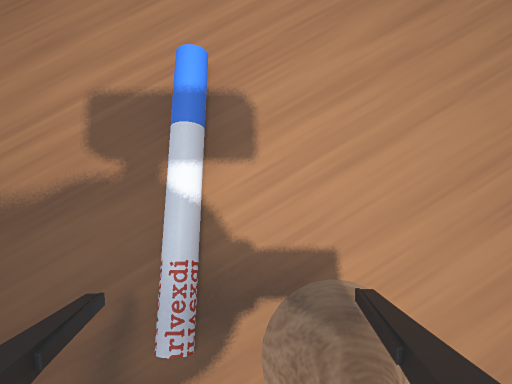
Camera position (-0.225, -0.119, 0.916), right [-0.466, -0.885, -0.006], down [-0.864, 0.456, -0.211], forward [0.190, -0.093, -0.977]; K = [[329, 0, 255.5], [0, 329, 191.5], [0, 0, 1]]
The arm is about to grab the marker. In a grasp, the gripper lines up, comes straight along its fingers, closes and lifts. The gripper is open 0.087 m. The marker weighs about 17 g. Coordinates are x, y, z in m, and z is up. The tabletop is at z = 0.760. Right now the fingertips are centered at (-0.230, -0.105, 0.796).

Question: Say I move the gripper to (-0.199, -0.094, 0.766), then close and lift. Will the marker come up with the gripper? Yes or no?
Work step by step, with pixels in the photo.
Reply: Open fingertips: (87, 239) and (278, 236)
Their height above the table: 0.006 m
Way in: clear.
The fingers overlap it by 0.011 m from their tips.
Width at the pads: 0.015 m
Once gripped, the pads press on it head-on.
Weight: about 17 g
Center of mass: (184, 188)
The pads can hold that.
Answer: Yes

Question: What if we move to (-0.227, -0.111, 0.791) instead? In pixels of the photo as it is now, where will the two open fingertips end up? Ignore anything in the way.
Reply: (123, 281) and (358, 277)

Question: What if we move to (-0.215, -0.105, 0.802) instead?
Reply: (81, 259) and (335, 254)

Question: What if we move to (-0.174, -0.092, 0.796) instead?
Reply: (16, 176) and (246, 172)

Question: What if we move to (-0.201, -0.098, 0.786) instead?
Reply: (71, 235) and (292, 232)

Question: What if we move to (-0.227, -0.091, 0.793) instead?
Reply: (70, 307) and (313, 303)

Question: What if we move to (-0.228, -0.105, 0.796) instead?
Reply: (102, 292) and (351, 288)
